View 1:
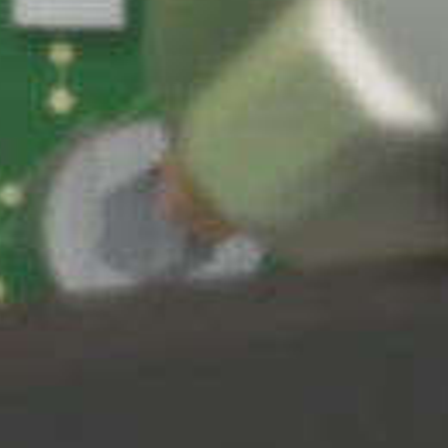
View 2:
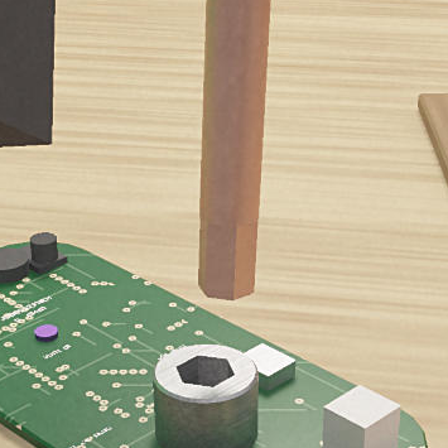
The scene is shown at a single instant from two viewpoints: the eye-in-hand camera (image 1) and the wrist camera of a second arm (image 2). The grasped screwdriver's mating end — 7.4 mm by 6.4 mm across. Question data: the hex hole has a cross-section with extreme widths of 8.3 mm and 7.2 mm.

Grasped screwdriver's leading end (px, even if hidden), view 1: (216, 186)
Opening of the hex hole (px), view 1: (157, 228)
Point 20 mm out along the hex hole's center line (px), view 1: (228, 236)
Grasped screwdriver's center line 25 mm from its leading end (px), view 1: (291, 128)
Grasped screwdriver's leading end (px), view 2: (225, 291)
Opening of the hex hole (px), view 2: (205, 370)
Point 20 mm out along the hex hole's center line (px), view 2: (202, 233)
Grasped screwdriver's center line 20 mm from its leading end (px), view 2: (232, 135)
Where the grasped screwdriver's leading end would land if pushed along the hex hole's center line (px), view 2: (226, 365)
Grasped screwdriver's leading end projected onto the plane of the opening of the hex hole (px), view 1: (177, 184)

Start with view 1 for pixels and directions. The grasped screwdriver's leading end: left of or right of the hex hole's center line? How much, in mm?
1.2 mm right

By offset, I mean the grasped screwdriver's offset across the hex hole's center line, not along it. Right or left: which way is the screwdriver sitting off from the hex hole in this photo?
right

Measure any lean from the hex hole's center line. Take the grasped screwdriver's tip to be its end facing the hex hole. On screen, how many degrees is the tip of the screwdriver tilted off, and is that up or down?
8°, down

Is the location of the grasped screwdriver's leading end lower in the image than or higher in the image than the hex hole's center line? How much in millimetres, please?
2.8 mm higher

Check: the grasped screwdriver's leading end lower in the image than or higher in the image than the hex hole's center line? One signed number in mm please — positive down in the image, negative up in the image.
-2.8
